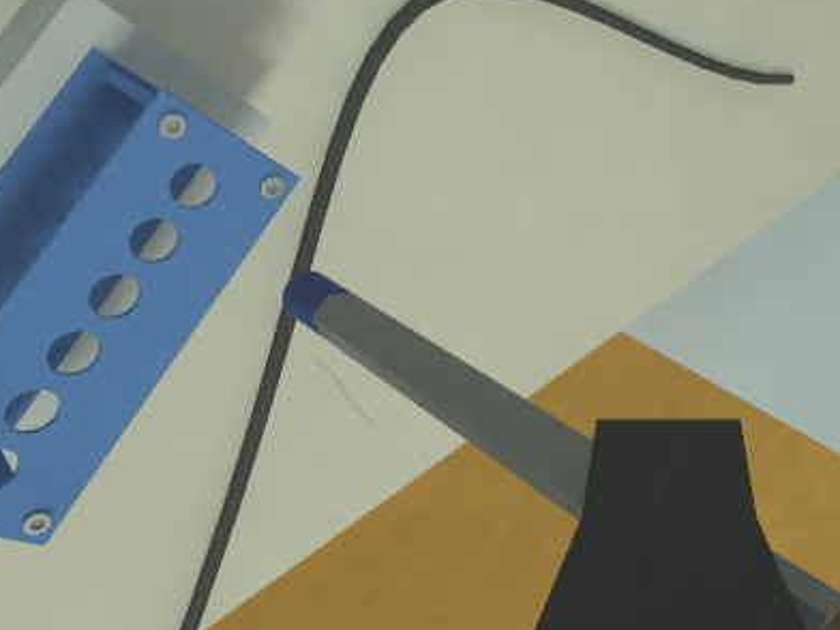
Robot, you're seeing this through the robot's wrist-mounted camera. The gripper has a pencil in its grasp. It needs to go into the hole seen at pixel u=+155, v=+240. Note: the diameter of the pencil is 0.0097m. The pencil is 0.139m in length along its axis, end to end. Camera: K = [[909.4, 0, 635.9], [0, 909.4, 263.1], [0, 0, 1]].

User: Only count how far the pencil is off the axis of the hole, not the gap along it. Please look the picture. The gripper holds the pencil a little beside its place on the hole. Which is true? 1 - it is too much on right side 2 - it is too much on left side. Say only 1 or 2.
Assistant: 1
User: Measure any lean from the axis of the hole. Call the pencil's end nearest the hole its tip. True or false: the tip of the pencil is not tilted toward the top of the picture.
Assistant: True
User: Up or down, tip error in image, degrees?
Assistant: Down 5°
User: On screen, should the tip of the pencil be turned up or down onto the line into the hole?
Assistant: up
